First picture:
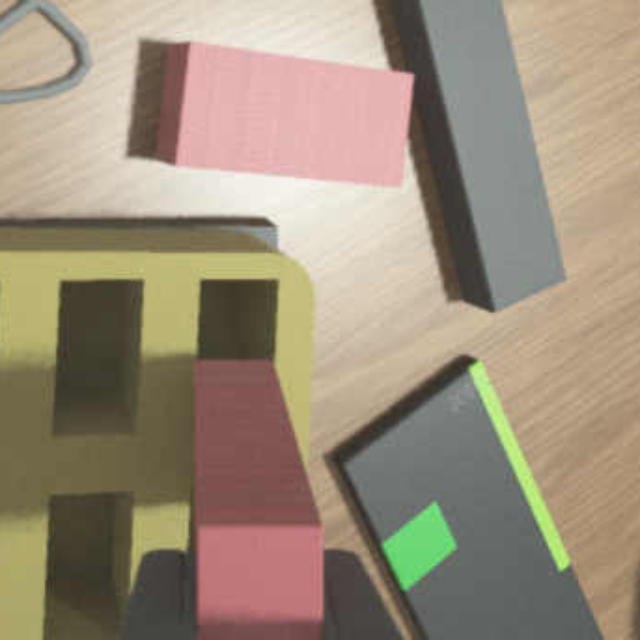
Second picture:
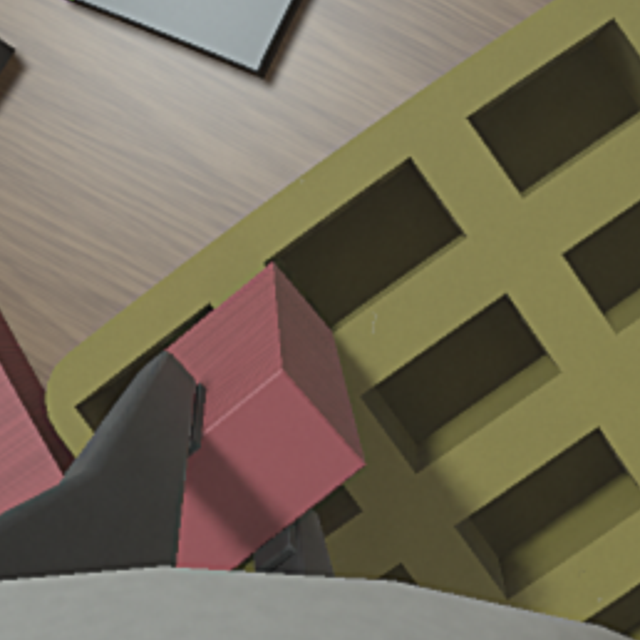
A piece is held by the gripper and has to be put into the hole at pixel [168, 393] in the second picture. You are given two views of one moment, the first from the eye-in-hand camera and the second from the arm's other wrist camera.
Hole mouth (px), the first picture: [236, 354]
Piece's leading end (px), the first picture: [233, 434]
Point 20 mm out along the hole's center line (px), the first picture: [263, 387]
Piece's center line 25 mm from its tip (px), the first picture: [240, 493]
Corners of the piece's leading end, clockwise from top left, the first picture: [194, 359], [273, 359], [273, 508], [194, 508]
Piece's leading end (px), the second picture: [234, 352]
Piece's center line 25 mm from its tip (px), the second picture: [232, 395]
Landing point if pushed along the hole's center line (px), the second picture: [238, 349]
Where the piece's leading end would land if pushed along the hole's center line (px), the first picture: [228, 425]

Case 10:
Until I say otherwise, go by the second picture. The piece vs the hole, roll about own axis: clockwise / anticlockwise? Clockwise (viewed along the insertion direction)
Anticlockwise

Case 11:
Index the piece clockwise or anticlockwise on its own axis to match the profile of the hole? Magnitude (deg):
Clockwise, 2.7 deg

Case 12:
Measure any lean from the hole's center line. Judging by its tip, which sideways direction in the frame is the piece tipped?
Left

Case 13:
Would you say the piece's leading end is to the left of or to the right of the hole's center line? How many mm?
Right, 13.1 mm

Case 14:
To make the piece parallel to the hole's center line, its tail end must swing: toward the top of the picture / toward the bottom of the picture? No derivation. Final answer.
Up

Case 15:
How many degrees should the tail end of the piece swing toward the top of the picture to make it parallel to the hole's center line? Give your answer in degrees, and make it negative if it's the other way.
9.2

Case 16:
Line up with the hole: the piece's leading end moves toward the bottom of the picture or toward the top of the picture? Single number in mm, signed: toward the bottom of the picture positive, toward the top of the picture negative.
7.9

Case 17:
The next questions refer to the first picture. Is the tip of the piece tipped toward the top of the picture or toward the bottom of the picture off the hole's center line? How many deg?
Up, 0.4 deg

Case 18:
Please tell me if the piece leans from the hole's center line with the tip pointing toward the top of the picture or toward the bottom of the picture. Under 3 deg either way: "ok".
ok
